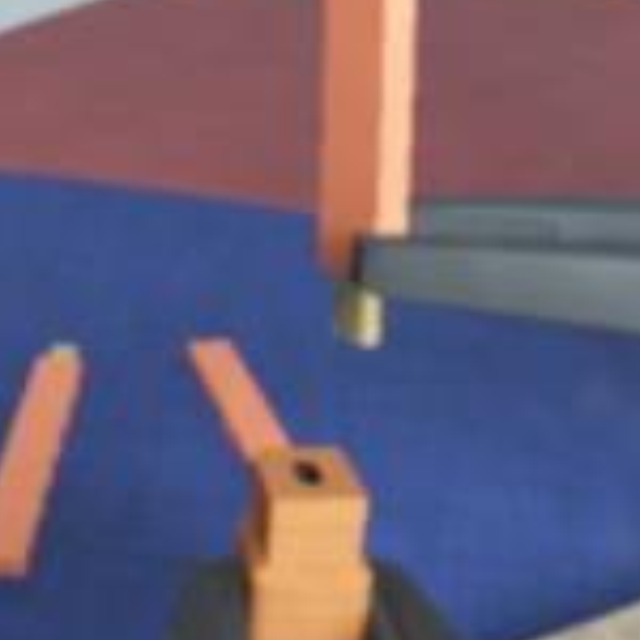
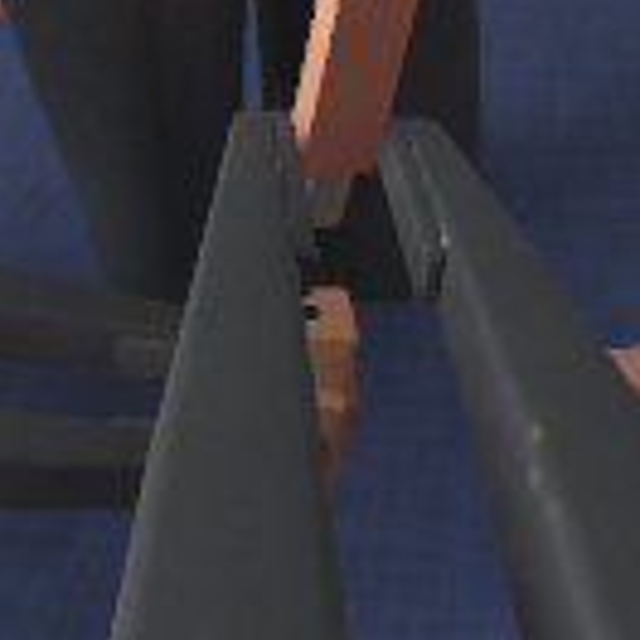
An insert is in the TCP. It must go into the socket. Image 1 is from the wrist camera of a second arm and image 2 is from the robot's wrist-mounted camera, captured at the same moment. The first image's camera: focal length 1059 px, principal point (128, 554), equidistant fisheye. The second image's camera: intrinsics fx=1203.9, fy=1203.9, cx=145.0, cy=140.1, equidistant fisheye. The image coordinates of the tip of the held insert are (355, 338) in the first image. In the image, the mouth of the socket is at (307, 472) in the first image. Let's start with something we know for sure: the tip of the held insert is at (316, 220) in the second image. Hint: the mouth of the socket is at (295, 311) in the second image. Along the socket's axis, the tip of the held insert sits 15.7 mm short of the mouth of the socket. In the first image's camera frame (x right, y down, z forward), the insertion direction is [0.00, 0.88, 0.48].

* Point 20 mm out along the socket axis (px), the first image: (320, 297)
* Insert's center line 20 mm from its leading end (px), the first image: (364, 149)
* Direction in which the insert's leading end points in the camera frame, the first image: [0.00, 0.91, 0.42]
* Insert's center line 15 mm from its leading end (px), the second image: (345, 100)
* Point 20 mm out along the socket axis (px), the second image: (318, 167)
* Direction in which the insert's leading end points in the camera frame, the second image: [-0.13, 0.87, 0.48]
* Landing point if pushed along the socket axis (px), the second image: (297, 332)
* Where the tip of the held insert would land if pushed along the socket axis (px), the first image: (343, 473)

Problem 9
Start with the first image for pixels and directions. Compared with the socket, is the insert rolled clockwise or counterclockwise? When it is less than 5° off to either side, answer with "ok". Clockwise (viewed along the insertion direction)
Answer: Counterclockwise

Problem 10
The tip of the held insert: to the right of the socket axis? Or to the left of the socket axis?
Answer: Right

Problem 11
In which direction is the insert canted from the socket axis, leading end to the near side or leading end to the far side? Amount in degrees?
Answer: Near side, 4°

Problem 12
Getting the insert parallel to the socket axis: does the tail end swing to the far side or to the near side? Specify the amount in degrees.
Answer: Near side, 4°

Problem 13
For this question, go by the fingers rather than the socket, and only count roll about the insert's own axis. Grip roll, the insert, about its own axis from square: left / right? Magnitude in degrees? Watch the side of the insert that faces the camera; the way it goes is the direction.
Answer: Right, 24°
